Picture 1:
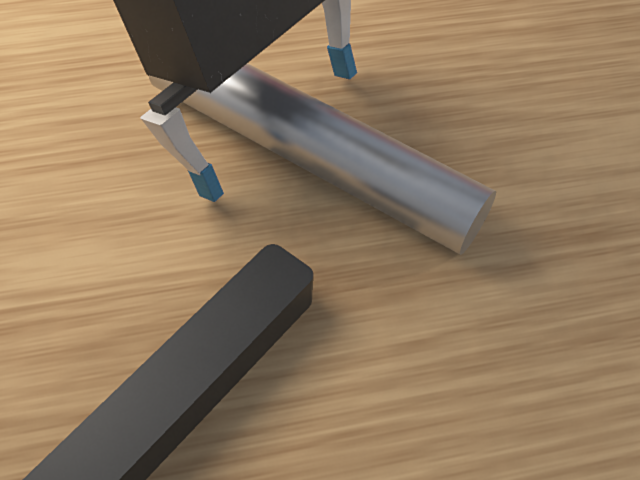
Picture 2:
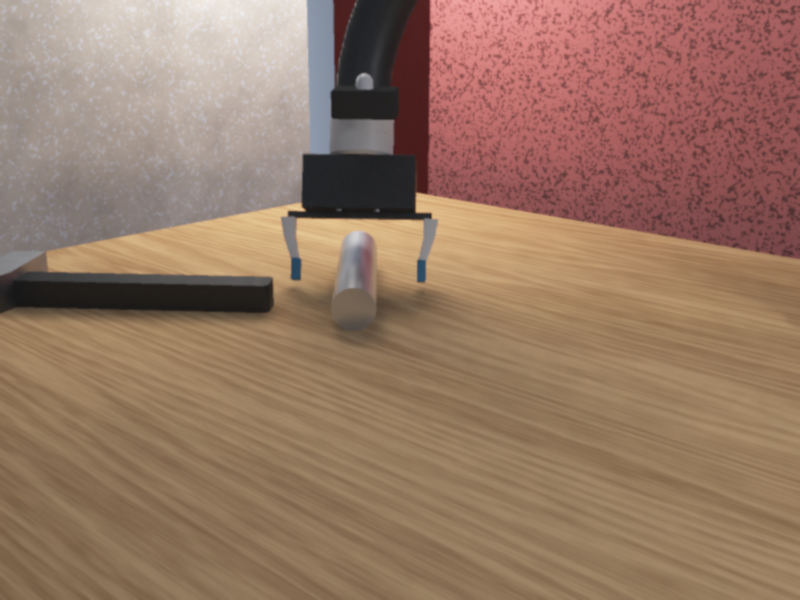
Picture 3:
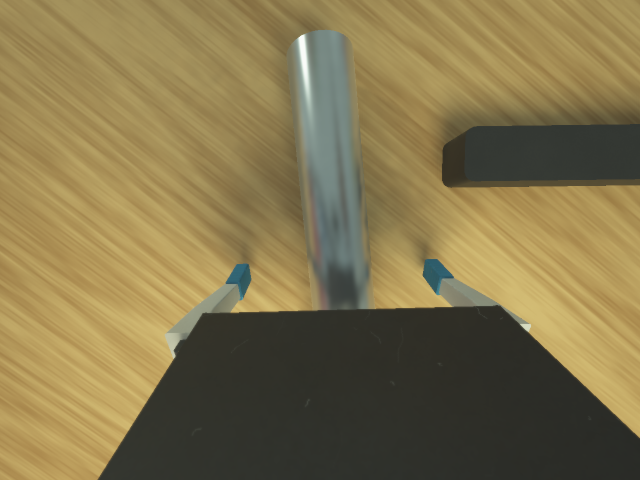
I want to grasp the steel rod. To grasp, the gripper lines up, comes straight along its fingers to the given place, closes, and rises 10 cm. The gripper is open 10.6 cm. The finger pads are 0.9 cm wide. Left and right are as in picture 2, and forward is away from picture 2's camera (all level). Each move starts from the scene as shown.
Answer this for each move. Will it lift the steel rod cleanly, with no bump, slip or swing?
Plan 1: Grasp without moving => No
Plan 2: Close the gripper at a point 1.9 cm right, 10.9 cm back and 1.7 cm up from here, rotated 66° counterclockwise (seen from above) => No
